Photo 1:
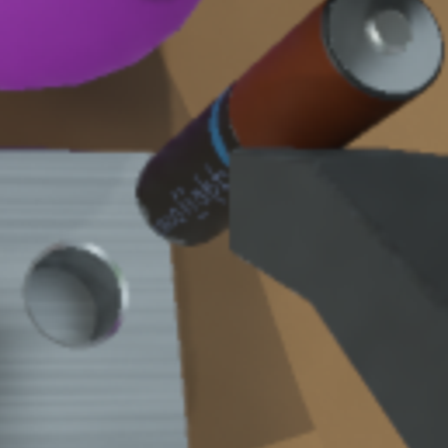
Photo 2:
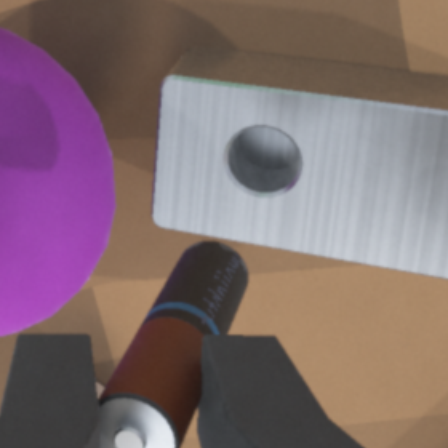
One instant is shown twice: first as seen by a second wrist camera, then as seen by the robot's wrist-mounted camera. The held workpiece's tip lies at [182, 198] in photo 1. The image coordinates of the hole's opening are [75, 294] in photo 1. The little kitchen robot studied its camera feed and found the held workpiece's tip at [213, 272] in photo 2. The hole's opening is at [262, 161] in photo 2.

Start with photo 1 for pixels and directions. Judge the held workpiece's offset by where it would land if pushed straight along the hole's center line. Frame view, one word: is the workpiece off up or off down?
up
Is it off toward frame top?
Yes
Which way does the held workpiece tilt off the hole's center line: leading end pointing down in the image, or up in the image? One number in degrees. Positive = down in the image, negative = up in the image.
1.5
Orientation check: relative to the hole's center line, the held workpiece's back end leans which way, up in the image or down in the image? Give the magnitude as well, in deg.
1.5 deg up
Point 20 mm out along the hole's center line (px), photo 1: [121, 259]
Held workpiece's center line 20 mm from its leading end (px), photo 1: [260, 135]
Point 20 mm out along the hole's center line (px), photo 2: [245, 203]
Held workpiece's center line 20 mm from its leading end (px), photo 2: [181, 336]
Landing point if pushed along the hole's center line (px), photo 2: [257, 165]
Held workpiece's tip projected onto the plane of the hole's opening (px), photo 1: [68, 287]
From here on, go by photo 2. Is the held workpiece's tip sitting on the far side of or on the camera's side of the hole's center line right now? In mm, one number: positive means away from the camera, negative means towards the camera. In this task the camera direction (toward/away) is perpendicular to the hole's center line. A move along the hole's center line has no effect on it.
1.1
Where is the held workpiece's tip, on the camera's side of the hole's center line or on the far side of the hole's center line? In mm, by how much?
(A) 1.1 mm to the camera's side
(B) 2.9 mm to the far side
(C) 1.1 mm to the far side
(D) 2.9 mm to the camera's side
C
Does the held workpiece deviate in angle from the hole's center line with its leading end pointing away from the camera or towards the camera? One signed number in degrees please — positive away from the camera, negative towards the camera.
1.1
